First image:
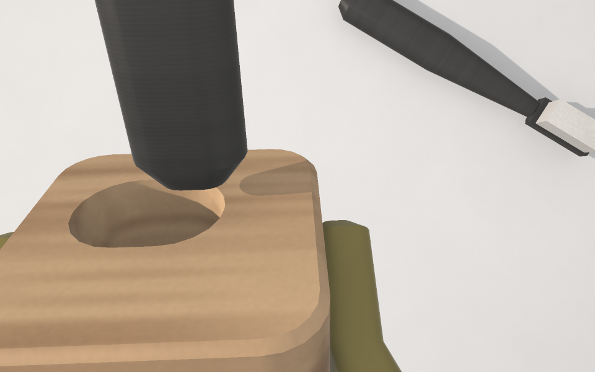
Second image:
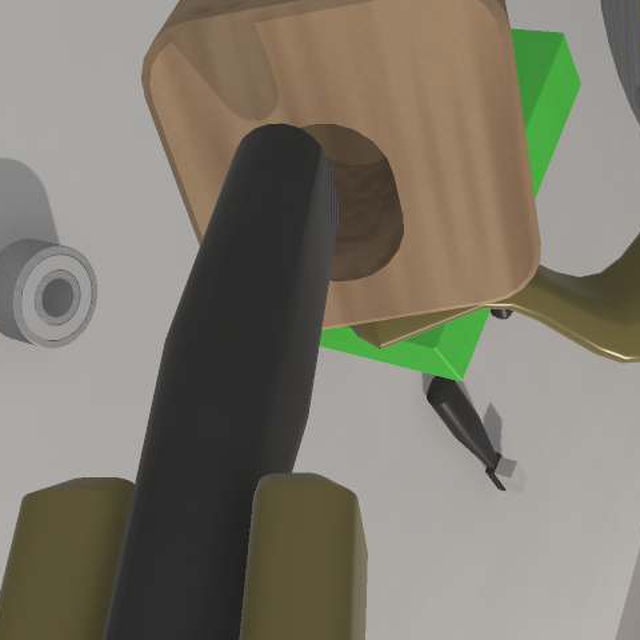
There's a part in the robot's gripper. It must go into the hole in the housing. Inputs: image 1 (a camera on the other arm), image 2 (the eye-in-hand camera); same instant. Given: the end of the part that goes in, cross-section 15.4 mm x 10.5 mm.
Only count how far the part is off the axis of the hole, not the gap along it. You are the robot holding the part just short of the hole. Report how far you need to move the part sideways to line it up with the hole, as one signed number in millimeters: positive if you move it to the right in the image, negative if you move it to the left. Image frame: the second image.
+5.5 mm

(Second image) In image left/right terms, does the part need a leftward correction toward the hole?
No

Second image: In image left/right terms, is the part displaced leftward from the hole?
Yes

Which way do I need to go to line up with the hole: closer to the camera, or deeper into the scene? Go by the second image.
Deeper into the scene.

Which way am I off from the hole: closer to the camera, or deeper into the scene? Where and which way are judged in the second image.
Closer to the camera.

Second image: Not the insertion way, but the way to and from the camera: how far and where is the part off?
4.4 mm too close to the camera

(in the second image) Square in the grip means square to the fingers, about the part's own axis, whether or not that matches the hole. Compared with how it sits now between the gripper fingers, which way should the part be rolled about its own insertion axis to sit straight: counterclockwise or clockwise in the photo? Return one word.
clockwise

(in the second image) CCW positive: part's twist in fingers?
+9°

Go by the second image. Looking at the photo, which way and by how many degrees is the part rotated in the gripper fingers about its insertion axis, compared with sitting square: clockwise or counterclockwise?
counterclockwise, 9°
